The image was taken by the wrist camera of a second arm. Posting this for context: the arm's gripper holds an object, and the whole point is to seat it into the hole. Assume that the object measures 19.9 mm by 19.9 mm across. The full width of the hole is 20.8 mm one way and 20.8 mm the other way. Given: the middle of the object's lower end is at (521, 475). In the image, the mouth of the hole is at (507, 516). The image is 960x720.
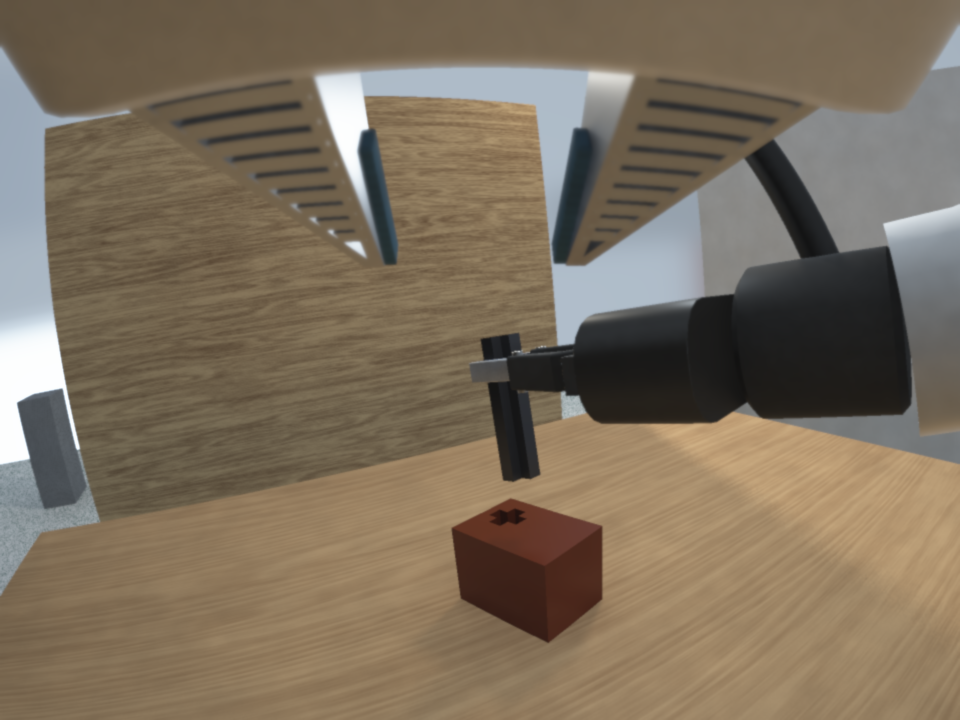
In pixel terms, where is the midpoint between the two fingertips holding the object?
(495, 367)
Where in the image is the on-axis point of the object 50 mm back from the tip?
(506, 381)
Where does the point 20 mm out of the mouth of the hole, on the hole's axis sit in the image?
(504, 484)
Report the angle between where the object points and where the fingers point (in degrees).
90.0°
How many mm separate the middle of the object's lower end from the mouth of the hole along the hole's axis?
28.1 mm
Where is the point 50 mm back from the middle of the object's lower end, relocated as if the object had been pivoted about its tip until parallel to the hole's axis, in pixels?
(514, 382)
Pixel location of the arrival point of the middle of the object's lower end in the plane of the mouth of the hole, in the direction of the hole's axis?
(524, 523)
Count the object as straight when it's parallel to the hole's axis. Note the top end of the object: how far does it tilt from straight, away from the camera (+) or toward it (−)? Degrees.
7.0°
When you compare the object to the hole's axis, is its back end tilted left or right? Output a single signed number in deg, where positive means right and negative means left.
-4.1
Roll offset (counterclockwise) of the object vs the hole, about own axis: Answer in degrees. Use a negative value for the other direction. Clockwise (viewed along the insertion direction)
-0.4
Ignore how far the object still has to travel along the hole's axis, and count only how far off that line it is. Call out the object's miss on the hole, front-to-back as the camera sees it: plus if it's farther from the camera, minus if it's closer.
-9.5 mm
